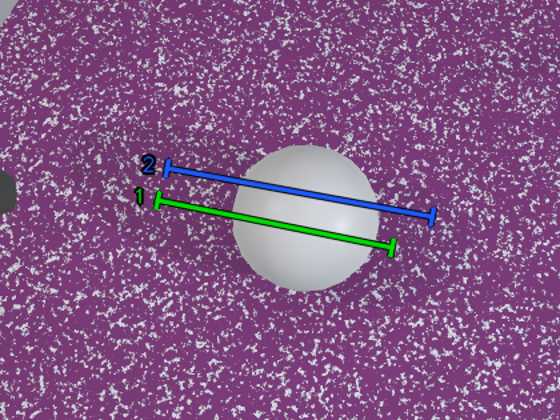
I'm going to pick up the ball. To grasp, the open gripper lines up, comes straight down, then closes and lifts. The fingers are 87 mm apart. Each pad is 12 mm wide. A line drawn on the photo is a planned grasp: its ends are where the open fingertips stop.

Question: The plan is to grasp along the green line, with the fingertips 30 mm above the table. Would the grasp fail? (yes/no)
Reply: no
